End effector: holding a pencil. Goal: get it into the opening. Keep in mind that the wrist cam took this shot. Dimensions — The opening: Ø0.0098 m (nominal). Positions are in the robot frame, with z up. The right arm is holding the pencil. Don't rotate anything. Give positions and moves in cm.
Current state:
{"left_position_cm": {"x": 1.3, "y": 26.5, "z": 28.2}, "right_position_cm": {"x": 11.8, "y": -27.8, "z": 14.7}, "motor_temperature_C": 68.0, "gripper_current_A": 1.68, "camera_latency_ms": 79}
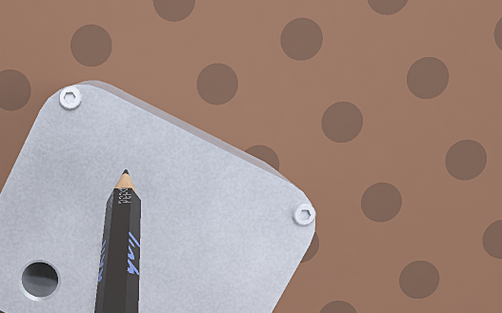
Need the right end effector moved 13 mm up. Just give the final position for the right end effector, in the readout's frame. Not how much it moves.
{"x": 11.8, "y": -27.8, "z": 16.0}
